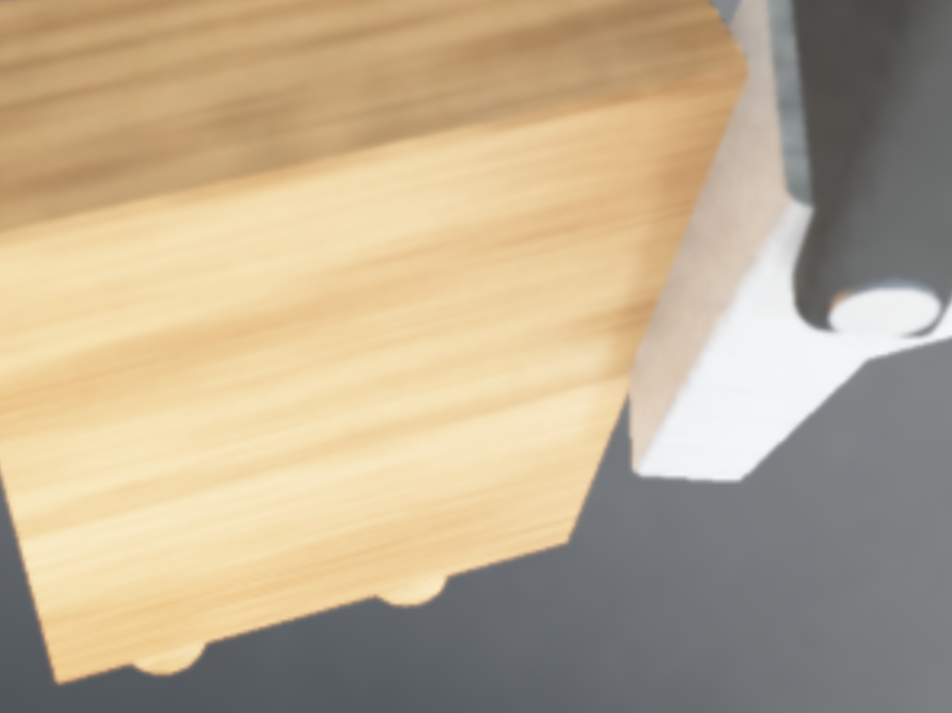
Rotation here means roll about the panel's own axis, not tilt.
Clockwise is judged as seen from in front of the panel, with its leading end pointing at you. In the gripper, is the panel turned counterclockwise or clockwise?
Clockwise
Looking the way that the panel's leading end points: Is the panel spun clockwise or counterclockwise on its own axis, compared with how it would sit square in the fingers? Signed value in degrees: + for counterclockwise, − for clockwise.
+21
